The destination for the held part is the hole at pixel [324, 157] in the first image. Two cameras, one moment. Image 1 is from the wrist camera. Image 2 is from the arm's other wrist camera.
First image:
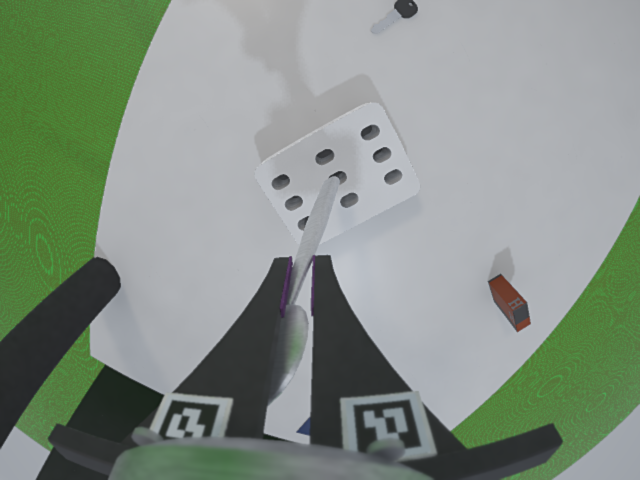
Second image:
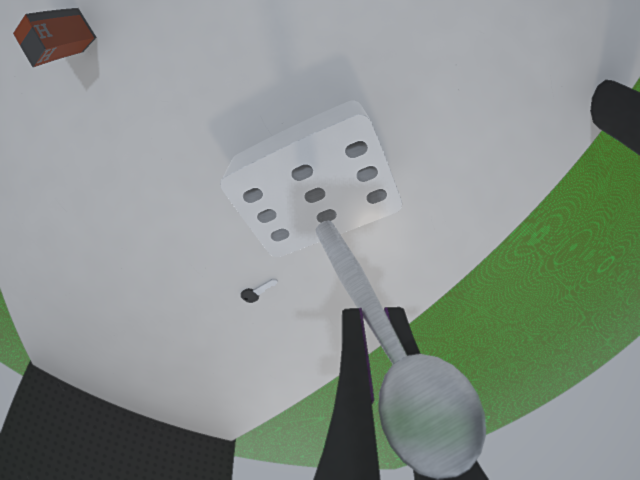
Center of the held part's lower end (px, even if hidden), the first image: (332,180)
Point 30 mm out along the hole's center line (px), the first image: (325,163)
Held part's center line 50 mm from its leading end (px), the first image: (317,222)
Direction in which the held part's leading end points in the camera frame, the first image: [0.18, -0.58, 0.80]
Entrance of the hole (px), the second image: (326,216)
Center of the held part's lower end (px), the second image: (322,225)
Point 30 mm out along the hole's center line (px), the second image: (328,244)
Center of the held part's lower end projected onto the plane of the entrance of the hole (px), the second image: (321,201)
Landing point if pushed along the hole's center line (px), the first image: (330,172)

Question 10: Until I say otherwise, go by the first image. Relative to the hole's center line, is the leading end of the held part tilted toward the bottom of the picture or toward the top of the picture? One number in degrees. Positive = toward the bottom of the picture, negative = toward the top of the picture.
-12.3

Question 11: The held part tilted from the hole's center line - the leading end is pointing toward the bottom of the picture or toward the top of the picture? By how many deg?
Up, 12.3°

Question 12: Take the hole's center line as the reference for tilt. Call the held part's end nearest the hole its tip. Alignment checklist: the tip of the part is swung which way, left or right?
right

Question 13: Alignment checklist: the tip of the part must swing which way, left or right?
left

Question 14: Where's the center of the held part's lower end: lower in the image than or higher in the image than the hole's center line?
Lower

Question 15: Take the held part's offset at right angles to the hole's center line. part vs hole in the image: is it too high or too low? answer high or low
low

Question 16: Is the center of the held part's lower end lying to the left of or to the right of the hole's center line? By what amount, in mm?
Right, 4 mm

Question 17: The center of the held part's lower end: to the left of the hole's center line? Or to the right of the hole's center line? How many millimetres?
Right, 4 mm

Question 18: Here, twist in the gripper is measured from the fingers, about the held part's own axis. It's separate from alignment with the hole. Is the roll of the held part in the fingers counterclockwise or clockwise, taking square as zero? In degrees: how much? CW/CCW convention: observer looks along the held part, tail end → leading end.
Counterclockwise, 30.9°

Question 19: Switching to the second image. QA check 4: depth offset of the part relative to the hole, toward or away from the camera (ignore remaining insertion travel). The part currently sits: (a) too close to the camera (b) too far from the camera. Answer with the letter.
a

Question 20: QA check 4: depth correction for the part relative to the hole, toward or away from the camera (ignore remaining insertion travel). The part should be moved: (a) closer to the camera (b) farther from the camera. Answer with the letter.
b
